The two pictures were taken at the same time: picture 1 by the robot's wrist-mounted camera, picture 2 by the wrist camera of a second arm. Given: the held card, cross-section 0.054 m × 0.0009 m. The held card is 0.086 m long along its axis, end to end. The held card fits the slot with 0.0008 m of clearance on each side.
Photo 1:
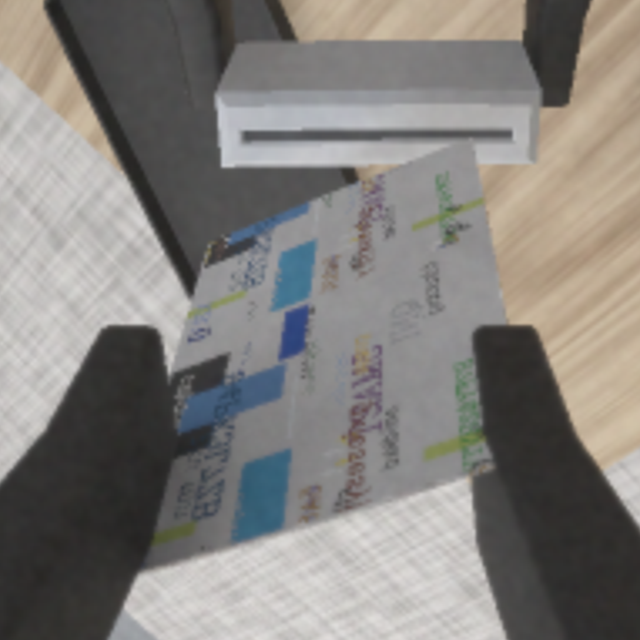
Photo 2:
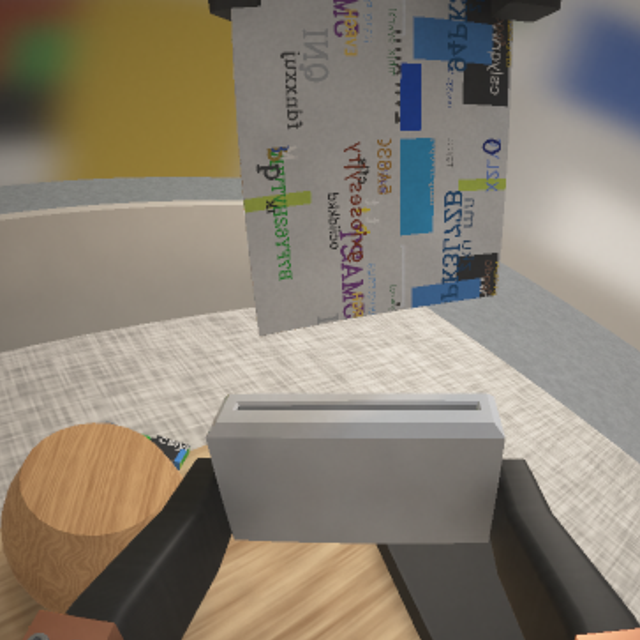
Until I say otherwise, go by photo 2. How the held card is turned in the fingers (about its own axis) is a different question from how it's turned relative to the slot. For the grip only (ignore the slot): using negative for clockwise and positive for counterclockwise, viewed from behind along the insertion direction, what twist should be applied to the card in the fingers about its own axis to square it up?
-23°

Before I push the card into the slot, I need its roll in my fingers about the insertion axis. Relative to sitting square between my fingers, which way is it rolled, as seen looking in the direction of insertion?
Counterclockwise

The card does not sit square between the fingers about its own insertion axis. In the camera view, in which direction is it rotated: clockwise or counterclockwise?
Counterclockwise

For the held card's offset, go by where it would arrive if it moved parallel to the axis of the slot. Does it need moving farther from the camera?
No.

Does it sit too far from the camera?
Yes.

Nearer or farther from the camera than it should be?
farther

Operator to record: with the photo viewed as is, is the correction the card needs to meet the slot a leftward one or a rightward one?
Leftward

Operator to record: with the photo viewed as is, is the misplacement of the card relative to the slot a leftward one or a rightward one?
Rightward

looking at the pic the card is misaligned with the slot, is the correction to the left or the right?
to the left

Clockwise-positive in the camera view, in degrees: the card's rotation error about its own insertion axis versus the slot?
-23°

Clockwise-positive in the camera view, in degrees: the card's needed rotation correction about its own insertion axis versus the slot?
23°

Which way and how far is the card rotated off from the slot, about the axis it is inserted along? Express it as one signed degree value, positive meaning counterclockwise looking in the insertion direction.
+23°
